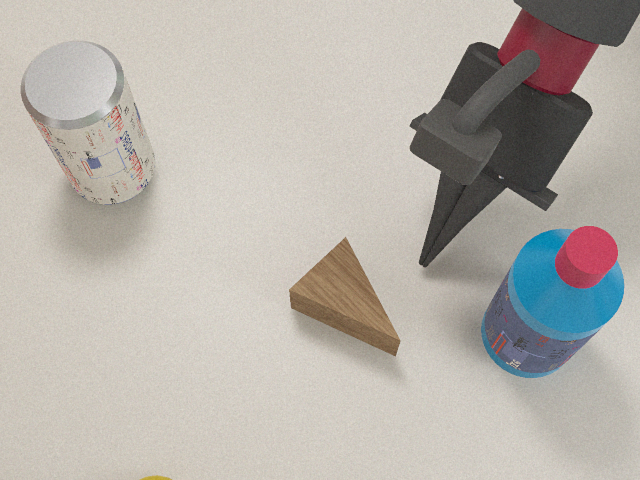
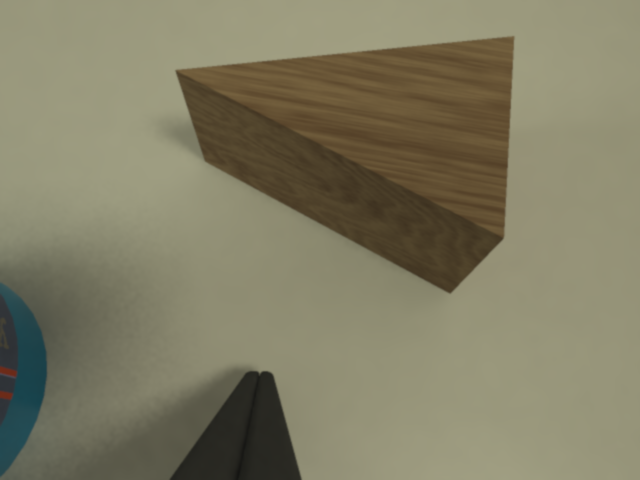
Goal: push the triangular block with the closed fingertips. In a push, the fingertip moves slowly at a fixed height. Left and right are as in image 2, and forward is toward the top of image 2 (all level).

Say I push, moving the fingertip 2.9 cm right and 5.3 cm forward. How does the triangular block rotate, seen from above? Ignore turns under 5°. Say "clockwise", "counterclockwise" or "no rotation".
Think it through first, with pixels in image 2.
The push goes from (259, 377) to (370, 183).
In image 2, it goes mostly up.
The center of mass is at (382, 156). Projected to the push's height, it's at (377, 175).
The push's line passes through the center of mass.
Pushing up, through the center of mass, slides it with almost no turn.
Answer: no rotation
